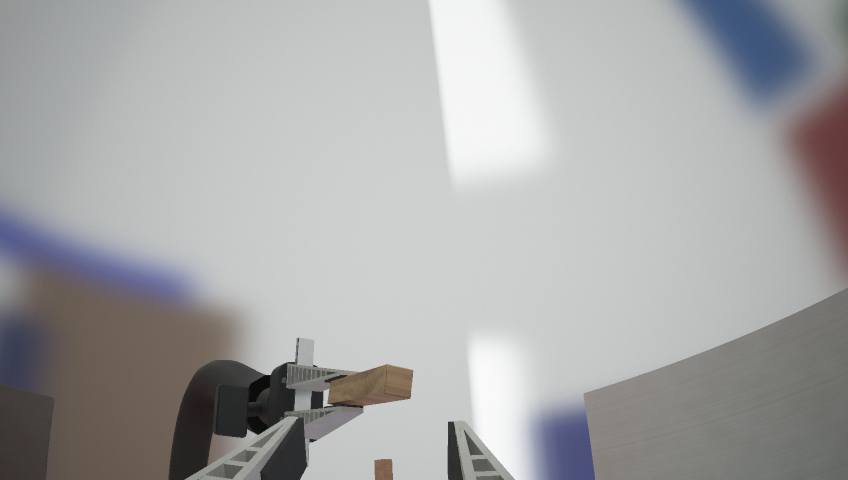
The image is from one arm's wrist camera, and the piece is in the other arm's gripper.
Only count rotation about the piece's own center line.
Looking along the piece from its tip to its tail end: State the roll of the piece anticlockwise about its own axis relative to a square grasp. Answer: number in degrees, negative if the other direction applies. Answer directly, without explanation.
-6.2
